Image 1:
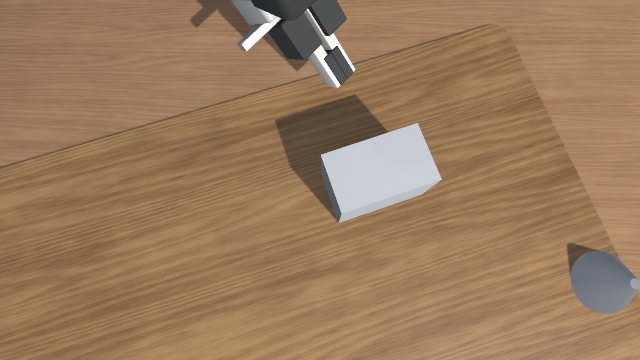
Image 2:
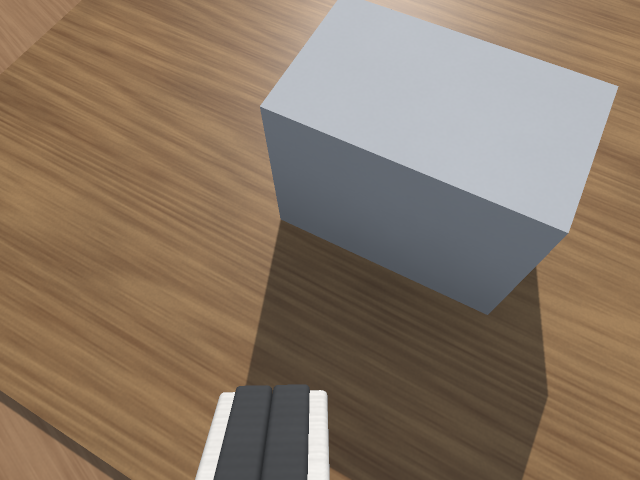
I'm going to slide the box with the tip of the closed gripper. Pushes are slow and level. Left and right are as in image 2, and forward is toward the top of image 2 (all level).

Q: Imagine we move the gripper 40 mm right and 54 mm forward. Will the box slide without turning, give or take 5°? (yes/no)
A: no
